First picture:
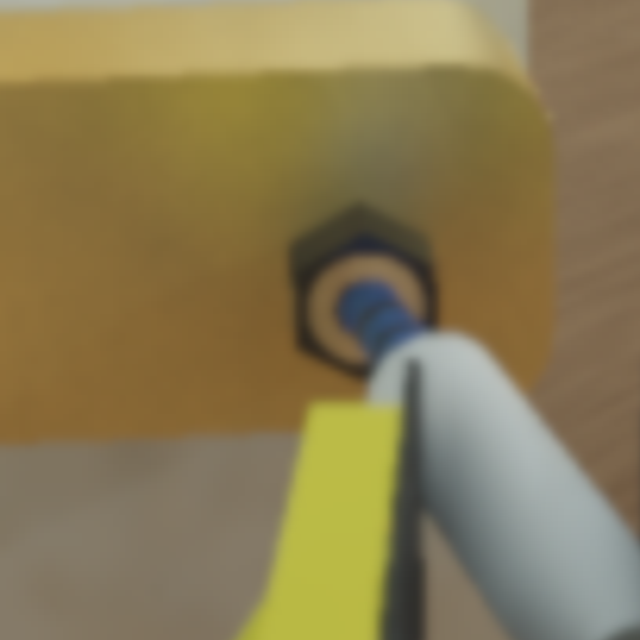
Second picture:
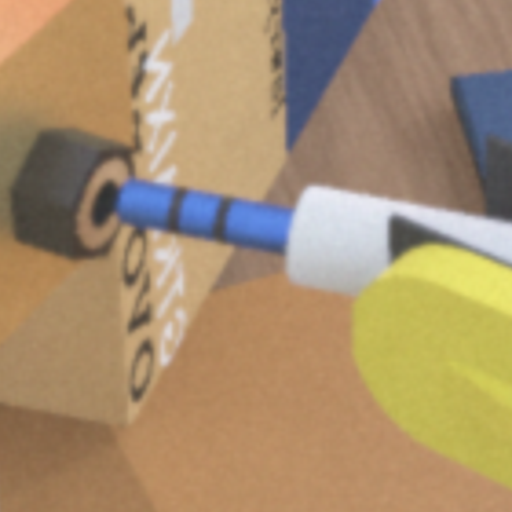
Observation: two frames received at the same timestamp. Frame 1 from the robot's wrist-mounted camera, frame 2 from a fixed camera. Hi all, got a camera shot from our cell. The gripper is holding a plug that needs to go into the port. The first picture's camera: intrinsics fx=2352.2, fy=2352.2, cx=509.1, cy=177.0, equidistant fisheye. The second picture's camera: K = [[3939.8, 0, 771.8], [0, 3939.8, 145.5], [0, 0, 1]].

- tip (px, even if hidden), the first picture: [366, 303]
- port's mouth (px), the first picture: [366, 309]
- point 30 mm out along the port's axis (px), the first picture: [413, 545]
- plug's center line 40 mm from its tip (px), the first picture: [602, 630]
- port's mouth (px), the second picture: [104, 203]
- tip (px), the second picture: [121, 199]
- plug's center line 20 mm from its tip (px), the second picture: [383, 250]
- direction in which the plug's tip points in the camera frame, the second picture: [-0.97, -0.18, 0.17]
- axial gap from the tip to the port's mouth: 2 mm
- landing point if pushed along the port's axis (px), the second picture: [102, 193]
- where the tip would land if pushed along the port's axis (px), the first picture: [364, 294]

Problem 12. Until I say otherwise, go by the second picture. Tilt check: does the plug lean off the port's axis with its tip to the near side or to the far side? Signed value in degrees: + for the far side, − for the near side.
-8

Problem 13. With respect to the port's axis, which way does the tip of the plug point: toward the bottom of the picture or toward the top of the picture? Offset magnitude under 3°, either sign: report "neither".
down
